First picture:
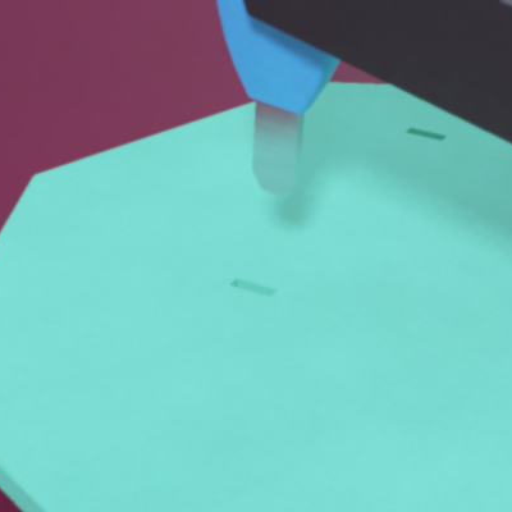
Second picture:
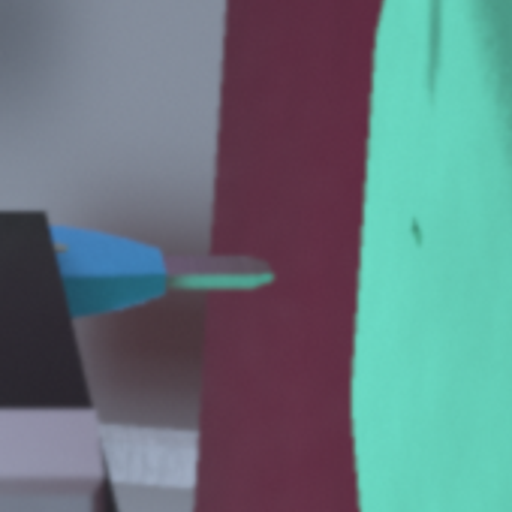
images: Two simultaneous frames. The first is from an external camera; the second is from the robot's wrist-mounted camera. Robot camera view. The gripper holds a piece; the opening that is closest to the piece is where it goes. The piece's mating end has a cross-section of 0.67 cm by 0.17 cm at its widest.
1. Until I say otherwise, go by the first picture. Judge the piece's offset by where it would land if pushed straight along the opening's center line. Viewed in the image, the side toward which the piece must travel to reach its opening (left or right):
Left
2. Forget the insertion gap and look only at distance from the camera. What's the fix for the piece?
Move it away from the camera.
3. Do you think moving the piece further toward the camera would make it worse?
Yes
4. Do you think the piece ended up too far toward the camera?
Yes
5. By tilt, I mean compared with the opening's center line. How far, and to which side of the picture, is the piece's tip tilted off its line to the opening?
4° to the left
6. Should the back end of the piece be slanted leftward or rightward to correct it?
It should be slanted leftward.
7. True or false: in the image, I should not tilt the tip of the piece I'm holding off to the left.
True
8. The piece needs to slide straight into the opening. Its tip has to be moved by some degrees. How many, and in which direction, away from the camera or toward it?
5 degrees, toward the camera.
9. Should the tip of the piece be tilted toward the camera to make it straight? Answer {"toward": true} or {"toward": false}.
{"toward": true}
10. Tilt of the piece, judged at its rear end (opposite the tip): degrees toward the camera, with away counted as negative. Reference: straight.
5°
